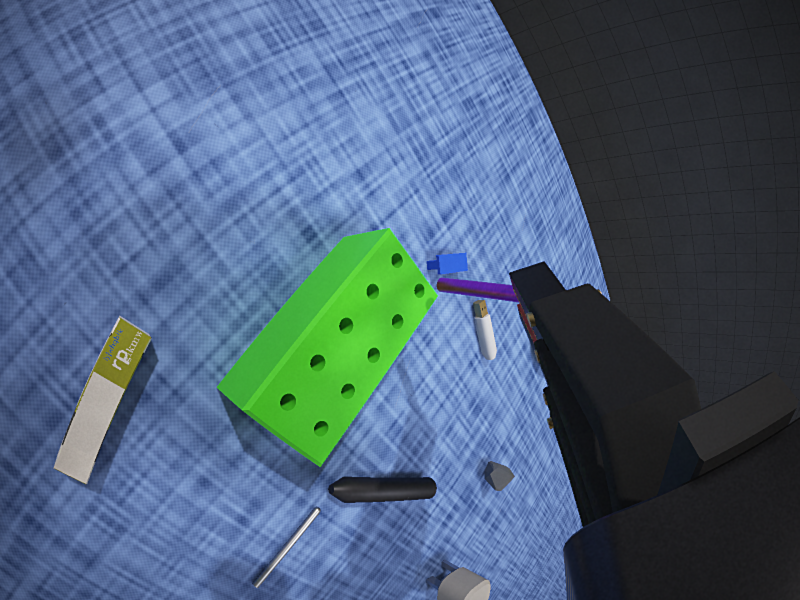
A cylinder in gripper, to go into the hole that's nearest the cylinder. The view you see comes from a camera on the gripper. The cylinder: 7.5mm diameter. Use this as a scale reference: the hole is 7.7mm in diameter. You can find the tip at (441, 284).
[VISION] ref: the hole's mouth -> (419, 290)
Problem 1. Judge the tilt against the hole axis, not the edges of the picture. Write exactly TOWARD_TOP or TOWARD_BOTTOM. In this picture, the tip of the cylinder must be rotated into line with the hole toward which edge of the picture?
TOWARD_BOTTOM
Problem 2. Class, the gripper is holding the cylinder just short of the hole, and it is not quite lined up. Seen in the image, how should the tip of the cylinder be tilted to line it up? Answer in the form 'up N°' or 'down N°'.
down 6°
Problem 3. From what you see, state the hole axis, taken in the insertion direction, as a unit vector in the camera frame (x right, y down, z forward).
[-0.65, -0.02, 0.76]
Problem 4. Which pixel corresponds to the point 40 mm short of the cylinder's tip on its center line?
(509, 292)
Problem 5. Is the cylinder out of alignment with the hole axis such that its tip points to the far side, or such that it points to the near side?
near side
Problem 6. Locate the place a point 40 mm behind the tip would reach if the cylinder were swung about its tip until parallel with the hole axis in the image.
(506, 284)
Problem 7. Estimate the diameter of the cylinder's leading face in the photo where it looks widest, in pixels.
14 px
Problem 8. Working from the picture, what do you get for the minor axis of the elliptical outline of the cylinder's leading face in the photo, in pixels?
9 px
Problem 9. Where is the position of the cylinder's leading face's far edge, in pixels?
(445, 284)
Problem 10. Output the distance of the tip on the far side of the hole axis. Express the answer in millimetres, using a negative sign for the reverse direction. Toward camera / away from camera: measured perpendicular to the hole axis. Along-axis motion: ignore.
4.1
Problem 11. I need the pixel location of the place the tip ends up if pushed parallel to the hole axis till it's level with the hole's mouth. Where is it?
(424, 284)
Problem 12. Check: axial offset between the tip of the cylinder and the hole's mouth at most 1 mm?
no
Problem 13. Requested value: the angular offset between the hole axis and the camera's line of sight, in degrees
44 degrees
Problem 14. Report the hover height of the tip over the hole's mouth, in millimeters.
12.0 mm
